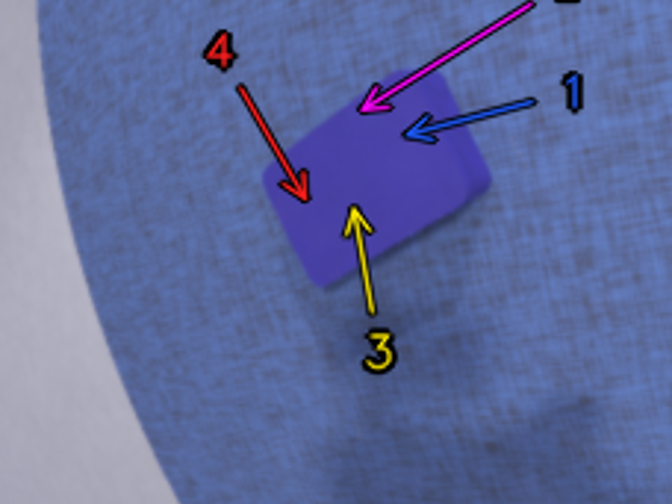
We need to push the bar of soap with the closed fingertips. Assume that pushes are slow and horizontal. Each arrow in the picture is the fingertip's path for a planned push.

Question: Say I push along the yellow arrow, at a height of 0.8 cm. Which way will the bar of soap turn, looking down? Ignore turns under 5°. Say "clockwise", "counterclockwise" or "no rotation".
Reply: clockwise

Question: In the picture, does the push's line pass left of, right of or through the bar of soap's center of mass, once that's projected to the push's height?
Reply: Left of it

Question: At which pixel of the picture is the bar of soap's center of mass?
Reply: (370, 178)

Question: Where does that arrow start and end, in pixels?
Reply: From (372, 312) to (354, 209)
